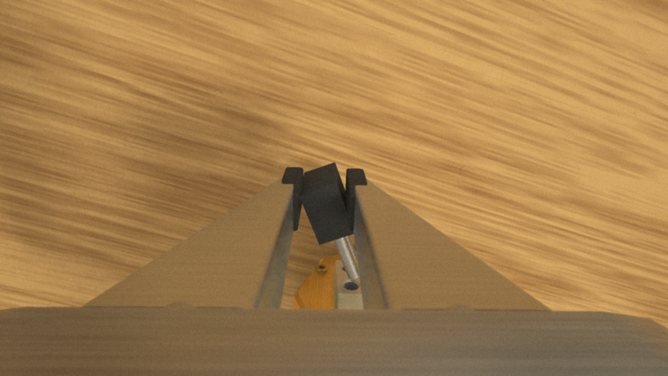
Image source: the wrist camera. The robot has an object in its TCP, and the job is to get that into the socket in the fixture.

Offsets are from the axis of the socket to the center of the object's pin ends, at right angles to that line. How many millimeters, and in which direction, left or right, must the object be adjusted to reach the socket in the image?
1 mm, left
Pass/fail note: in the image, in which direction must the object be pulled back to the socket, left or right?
Left
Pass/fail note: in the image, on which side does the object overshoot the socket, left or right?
Right
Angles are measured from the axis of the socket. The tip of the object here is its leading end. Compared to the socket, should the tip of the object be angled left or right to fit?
Left.
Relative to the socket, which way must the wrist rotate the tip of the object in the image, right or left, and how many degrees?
Left, 23 degrees
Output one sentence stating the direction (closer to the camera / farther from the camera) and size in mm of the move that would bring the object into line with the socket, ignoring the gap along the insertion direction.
Move it 4 mm farther from the camera.
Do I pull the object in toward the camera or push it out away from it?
Push it out away from the camera, 4 mm.
